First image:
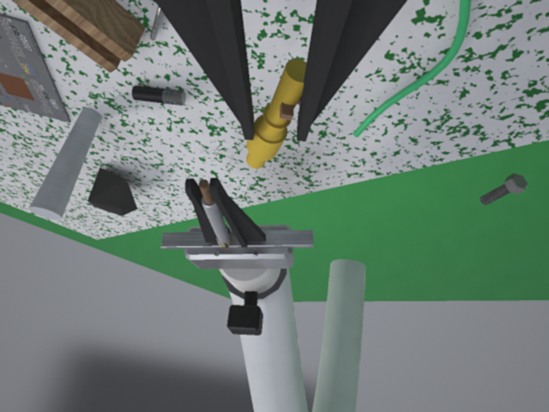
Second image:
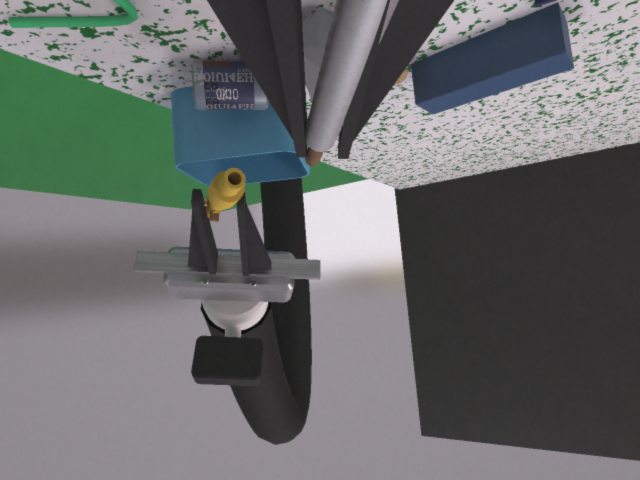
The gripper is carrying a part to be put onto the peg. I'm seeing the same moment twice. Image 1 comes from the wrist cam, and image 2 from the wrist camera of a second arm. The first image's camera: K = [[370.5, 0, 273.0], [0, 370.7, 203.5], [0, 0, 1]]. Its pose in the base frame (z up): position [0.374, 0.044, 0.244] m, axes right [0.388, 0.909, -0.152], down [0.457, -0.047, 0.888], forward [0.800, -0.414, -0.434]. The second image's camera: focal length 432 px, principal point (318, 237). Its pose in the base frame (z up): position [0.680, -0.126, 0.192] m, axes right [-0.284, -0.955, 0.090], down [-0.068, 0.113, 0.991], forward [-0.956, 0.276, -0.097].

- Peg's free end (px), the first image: (203, 183)
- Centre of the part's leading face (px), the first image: (255, 160)
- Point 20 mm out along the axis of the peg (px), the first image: (197, 166)
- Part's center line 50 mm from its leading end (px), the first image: (285, 99)
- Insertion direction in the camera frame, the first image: [-0.01, 0.40, 0.91]
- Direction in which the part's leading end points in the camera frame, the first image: [-0.27, 0.36, 0.89]
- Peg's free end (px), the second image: (312, 159)
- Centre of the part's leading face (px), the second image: (234, 178)
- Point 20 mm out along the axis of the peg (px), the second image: (307, 174)
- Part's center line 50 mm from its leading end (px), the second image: (215, 203)
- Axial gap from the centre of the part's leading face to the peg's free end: 29.9 mm
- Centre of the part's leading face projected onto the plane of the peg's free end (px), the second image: (229, 156)
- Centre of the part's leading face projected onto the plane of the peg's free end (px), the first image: (257, 186)
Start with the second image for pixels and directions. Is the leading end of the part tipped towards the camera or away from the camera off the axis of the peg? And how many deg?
Away, 1°
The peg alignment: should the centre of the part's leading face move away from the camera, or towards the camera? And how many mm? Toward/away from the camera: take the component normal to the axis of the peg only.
Away, 1.2 mm
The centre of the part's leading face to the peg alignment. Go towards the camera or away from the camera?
Away
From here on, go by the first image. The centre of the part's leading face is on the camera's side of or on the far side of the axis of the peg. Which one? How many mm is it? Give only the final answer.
Camera's side, 9.2 mm
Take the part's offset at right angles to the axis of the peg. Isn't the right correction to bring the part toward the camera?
No
